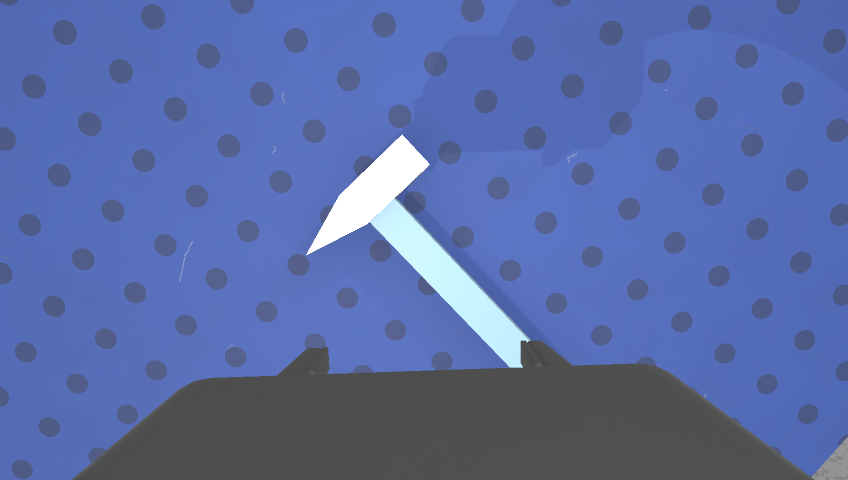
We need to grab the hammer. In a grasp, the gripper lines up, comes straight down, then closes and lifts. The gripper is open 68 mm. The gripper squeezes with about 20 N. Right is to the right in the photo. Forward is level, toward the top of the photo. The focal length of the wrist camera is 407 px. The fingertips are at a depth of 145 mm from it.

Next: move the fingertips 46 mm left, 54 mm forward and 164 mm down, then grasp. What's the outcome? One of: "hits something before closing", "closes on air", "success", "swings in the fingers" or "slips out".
hits something before closing

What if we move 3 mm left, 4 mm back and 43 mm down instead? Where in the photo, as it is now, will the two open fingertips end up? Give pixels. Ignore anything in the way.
(342, 327) and (489, 323)

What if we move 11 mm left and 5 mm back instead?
(298, 370) and (488, 364)
